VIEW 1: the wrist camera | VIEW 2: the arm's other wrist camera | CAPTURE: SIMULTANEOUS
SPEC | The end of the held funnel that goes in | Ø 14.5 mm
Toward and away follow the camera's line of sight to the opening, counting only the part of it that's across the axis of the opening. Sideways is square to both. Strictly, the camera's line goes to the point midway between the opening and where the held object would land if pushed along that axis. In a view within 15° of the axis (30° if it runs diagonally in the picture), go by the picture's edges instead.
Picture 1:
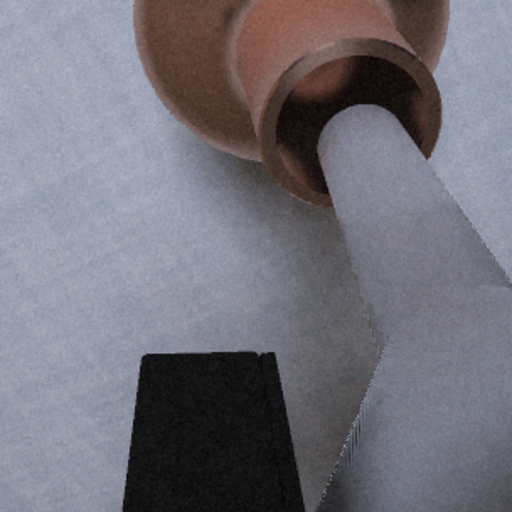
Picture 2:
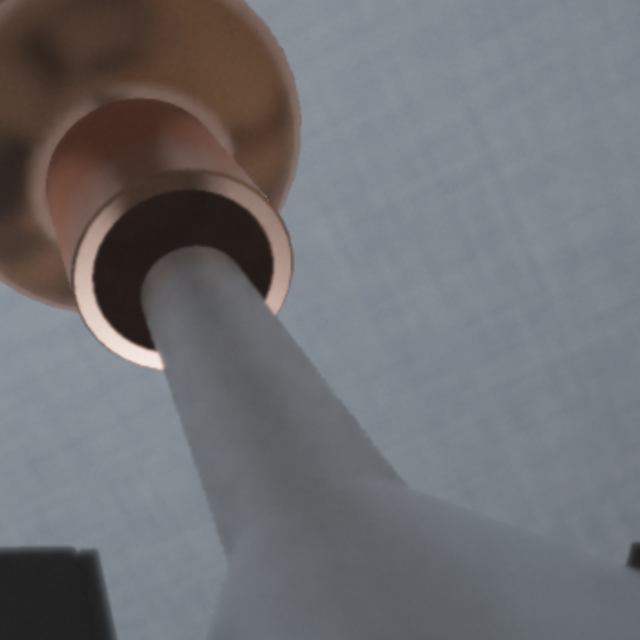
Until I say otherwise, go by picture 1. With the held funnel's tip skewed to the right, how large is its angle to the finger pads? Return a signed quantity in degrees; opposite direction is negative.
0
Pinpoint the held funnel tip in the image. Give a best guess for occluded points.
(360, 144)
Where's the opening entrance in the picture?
(352, 128)
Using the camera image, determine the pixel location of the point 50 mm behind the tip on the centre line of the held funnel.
(487, 410)
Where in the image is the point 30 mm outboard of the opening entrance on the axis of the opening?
(412, 250)
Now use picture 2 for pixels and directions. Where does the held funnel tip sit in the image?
(192, 293)
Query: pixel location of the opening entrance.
(182, 274)
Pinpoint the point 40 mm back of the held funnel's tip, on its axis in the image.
(325, 543)
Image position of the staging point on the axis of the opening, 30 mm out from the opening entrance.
(262, 424)
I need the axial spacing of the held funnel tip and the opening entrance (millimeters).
4.9 mm
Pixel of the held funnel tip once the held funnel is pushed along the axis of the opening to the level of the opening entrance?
(182, 274)
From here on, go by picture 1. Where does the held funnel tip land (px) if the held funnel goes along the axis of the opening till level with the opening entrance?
(352, 128)
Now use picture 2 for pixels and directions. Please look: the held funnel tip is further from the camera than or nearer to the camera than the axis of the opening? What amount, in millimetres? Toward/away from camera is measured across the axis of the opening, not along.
0.0 mm
